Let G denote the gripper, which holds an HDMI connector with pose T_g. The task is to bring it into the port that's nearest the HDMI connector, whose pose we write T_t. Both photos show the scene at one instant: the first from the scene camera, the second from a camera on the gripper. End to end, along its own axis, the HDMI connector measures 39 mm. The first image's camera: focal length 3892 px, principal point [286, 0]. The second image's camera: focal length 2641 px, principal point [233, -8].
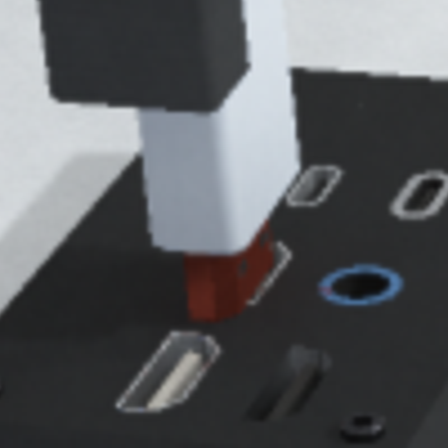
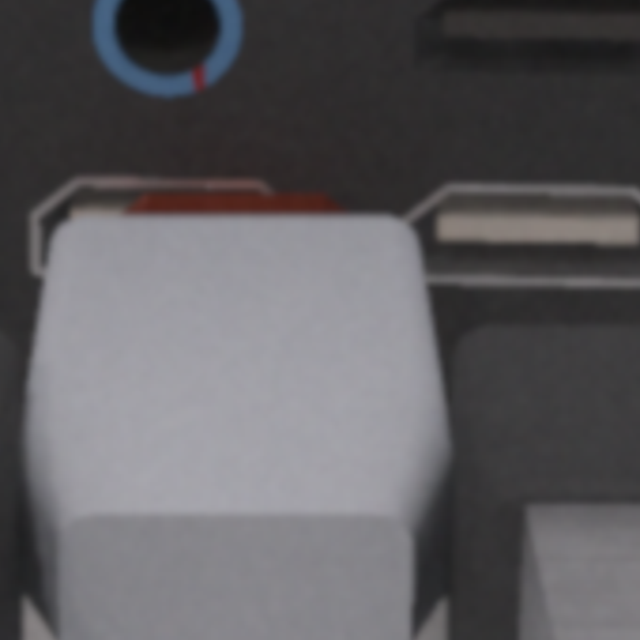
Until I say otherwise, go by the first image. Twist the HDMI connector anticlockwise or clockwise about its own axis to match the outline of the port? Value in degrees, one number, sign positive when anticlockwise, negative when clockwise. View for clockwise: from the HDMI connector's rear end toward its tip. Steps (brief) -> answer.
Across its tip, its midline runs from [215, 286] to [257, 290]
Matched to the port, that would run from [215, 286] to [257, 290]
So it's rolled about 0°
So: 0
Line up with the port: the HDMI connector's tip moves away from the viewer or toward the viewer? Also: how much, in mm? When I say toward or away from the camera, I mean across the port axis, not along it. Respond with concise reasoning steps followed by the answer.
The first image: tip at [236, 288], port at [246, 275]
The second image: tip at [234, 228], port at [168, 229]
Let g be the gap along the axis, d the offset away from the first image's camera, and s the offset to the right in the first image
s ≈ -1.2 mm
In the first image it looks -1.2 mm out along the axis: 0.89 g + 0.45 d = -1.2
In the second image it looks 3.6 mm across the axis (right is positive): -0.85 d - 0.52 s = 3.6
Solving: g = 0.4 mm, d = -3.5 mm
So: 3.5 mm away
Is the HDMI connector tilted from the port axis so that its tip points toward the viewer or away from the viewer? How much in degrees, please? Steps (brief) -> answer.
Tip at [236, 288]
10 mm back along its center line: [226, 200]
If it were straight, that would be at [228, 198]
The difference has a component of 1.7 px toward the viewer
At about 4.39 px/mm, that's 1.7 / 4.39 = 0.4 mm
Its rear end leans asin(0.4 / 10) = 2° that way, so its tip points away from the viewer
So: 2° away
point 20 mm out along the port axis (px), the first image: [230, 94]
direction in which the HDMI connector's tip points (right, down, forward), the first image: [0.09, 0.90, 0.42]
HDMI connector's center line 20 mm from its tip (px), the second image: [235, 391]
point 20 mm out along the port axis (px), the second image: [141, 390]
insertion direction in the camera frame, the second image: [0.04, -0.31, 0.95]
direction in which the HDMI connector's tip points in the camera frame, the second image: [0.00, -0.31, 0.95]
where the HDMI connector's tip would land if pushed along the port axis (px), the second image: [235, 225]
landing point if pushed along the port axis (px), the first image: [236, 292]
